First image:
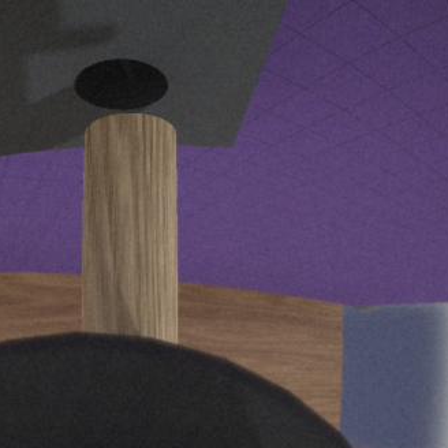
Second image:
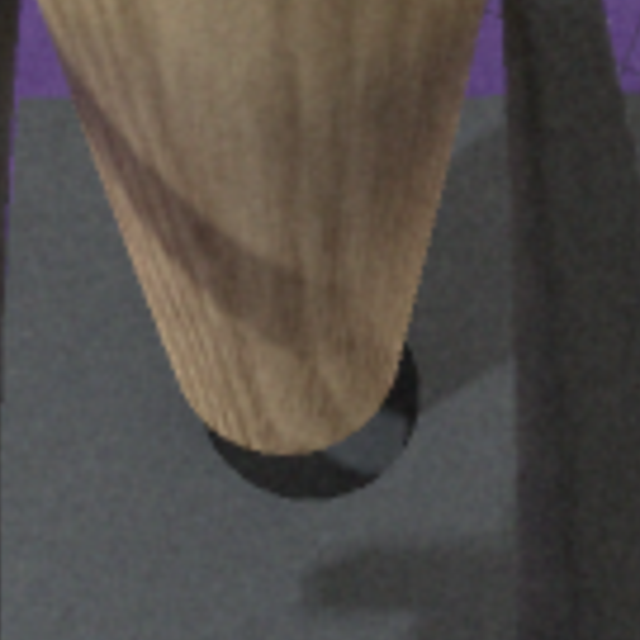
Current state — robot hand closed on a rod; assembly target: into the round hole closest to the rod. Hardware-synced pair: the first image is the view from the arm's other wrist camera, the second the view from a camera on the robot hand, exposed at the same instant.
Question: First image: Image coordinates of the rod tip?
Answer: x=130, y=134
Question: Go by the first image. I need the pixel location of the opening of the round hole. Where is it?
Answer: x=121, y=86
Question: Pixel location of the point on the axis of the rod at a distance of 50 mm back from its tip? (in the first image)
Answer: x=130, y=294
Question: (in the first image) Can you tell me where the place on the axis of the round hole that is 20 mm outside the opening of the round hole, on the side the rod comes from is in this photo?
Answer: x=119, y=138
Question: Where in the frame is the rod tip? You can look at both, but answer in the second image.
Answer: x=286, y=344
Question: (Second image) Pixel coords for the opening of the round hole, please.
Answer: x=310, y=393
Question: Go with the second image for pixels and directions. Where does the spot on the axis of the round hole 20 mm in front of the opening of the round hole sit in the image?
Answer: x=311, y=366
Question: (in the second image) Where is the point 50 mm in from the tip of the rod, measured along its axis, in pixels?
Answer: x=277, y=207
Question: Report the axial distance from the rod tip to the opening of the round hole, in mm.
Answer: 16.6 mm
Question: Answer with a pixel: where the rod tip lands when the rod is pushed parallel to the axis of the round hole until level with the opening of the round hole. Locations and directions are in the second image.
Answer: x=287, y=368
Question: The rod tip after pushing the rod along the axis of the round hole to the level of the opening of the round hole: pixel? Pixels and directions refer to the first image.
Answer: x=131, y=92
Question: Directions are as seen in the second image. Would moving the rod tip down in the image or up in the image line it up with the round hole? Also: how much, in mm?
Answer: Down, 3.3 mm
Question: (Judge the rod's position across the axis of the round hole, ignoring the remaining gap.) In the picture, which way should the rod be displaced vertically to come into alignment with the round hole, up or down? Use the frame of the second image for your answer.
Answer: Down
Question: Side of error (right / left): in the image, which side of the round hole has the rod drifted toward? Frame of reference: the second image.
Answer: Left
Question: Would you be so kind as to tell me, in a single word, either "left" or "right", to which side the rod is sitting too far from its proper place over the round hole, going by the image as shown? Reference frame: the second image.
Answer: left
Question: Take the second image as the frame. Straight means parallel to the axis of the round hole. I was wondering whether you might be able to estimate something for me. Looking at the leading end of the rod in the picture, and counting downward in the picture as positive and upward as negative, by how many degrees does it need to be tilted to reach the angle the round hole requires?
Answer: -3°
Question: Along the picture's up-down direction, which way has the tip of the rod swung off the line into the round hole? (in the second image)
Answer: Downward
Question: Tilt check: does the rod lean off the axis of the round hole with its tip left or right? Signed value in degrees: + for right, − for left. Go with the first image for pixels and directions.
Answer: -1
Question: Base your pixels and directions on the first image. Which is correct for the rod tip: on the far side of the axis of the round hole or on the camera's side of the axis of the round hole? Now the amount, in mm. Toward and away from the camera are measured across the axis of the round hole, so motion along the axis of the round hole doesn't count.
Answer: Far side, 3.1 mm
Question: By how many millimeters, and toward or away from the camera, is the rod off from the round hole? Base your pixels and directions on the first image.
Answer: 3.1 mm away from the camera.
